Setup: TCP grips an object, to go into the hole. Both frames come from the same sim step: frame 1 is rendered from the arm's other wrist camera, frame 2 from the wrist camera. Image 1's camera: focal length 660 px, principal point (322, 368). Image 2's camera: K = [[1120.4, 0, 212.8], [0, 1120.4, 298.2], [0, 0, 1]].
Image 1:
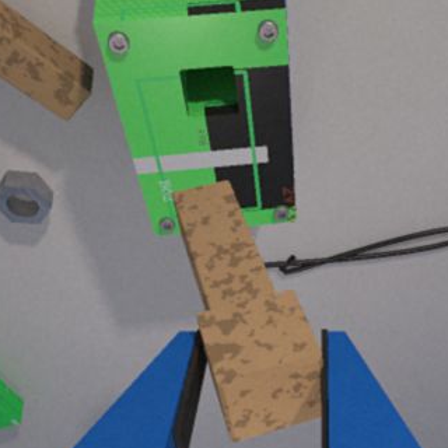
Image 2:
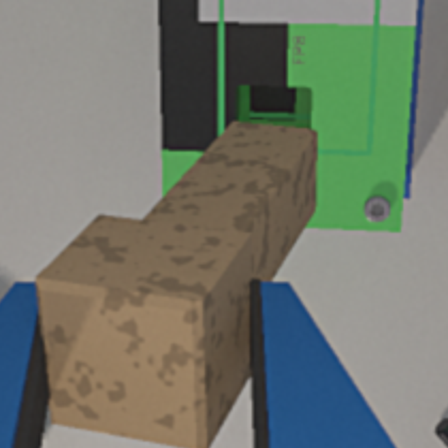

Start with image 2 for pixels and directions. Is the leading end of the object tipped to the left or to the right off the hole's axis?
right
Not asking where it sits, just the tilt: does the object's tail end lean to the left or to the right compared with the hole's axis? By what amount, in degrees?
left, 9.1°
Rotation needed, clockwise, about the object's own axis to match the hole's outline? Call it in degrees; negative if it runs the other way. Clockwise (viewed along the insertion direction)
0.0
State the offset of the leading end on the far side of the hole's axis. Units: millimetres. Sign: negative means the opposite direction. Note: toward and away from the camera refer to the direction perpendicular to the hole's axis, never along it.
-5.9
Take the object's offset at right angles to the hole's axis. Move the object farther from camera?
Yes
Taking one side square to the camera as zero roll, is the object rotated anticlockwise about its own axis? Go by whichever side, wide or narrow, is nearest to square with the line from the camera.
yes
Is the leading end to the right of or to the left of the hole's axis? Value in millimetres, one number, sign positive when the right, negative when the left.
2.7
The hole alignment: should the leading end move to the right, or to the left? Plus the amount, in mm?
left, 2.7 mm
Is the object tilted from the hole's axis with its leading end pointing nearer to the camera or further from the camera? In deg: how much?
nearer, 7.6°
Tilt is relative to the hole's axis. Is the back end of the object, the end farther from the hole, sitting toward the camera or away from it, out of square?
Away from it
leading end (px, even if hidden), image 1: (204, 209)
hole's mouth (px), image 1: (210, 92)
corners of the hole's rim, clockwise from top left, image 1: (178, 69), (233, 65), (239, 113), (188, 118)
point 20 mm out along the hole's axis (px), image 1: (213, 133)
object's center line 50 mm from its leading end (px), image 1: (252, 339)
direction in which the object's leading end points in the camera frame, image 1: [-0.32, -0.73, 0.60]
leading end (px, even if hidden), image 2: (274, 166)
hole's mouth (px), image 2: (273, 123)
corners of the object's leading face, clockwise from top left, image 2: (234, 123), (315, 131), (313, 209), (235, 200)
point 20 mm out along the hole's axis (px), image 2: (264, 150)
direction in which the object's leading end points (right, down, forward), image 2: [0.32, -0.46, 0.83]
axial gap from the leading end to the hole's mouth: 45.9 mm
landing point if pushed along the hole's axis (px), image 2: (293, 101)
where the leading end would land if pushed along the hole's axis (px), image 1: (198, 107)
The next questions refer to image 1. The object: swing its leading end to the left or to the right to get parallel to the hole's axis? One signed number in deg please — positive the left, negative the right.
-10.4
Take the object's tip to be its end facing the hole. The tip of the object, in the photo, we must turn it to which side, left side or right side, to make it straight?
right
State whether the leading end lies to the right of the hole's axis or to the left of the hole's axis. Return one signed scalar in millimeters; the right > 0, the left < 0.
-3.8
